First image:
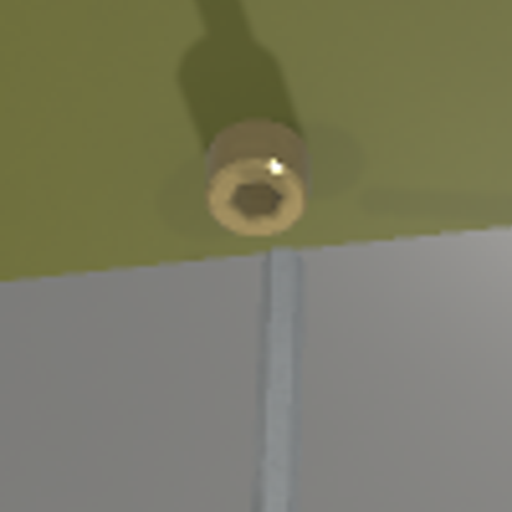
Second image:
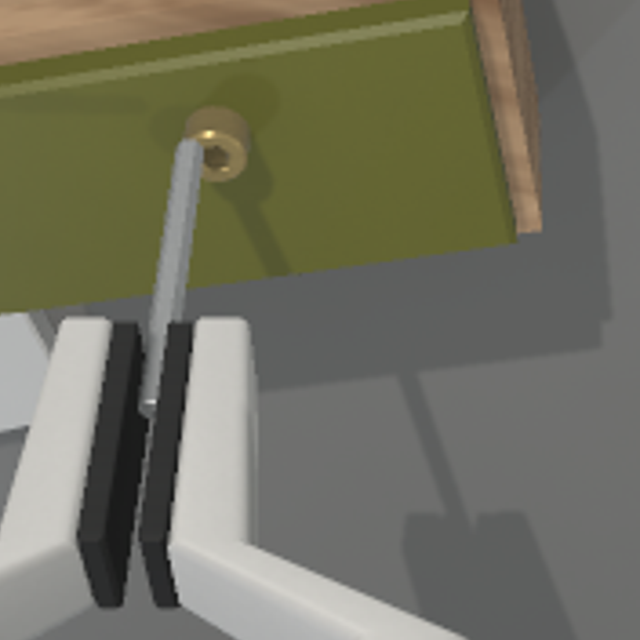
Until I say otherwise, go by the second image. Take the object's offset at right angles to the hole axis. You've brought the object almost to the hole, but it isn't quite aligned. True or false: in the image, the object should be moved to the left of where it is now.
False

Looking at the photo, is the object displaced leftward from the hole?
Yes

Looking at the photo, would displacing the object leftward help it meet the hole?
No

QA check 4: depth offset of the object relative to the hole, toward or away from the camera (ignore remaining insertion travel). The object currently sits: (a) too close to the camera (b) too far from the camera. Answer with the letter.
a

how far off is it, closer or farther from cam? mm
closer, 3 mm
